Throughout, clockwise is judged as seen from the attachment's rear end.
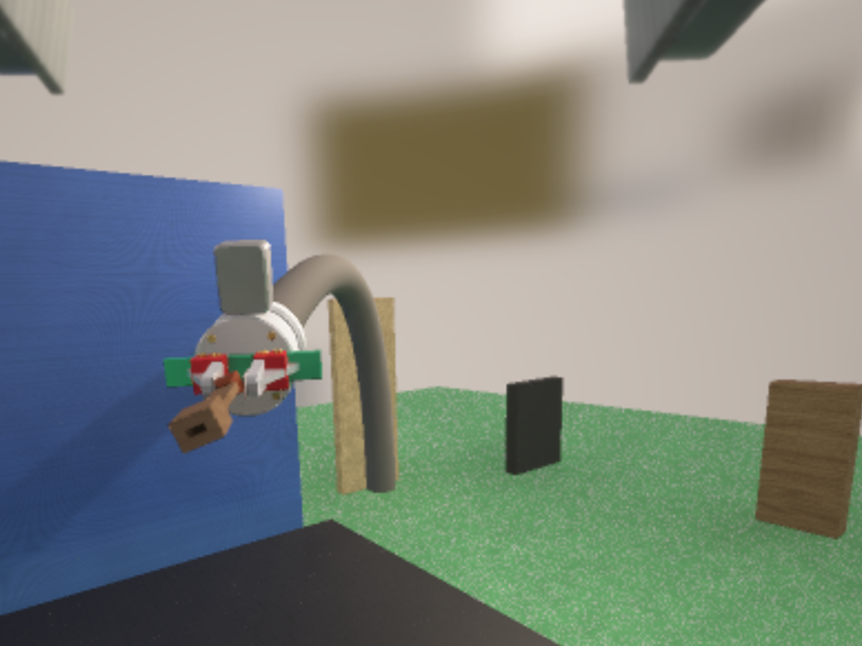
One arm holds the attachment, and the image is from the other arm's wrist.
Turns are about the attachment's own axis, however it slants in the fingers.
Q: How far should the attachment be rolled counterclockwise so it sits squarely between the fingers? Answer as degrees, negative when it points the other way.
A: 20

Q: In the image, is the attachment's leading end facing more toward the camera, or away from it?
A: Toward
